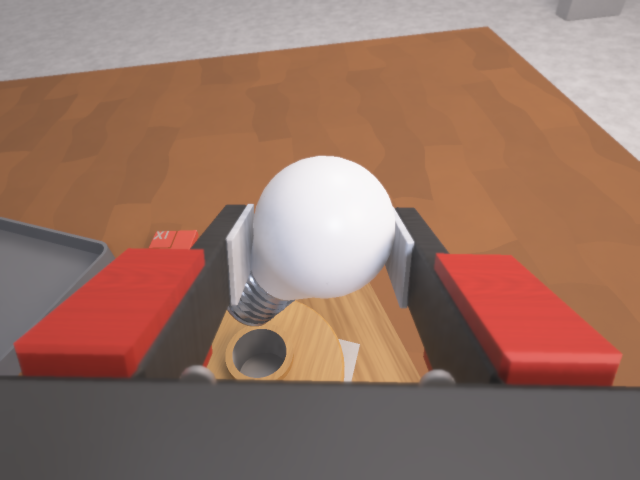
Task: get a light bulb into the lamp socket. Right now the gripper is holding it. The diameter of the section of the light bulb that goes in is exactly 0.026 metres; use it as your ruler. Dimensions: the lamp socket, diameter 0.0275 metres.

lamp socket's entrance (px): (259, 352)
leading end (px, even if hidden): (248, 300)
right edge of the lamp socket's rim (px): (285, 345)
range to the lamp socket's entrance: 21.8 cm
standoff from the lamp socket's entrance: 44.1 mm
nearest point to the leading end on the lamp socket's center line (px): (250, 301)
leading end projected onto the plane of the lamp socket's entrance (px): (258, 350)

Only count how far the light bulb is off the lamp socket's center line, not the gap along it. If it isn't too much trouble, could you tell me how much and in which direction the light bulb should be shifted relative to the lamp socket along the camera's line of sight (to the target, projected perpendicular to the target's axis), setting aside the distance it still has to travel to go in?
0.9 mm toward the camera

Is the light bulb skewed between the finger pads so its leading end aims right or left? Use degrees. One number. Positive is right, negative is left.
-35

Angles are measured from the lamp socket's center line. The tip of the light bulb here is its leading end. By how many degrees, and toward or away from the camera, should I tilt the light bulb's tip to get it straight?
12 degrees, toward the camera.

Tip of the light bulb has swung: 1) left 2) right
1

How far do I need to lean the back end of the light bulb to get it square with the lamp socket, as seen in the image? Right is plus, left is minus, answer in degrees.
-33°
